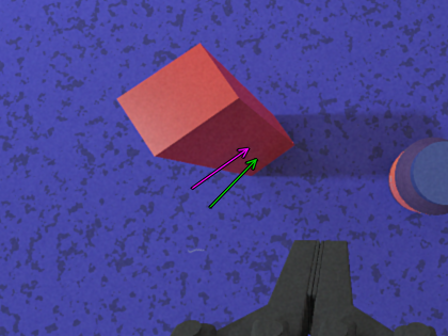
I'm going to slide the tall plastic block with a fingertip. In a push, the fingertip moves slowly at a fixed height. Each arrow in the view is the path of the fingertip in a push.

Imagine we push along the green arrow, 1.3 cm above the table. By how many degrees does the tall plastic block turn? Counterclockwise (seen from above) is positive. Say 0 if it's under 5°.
26
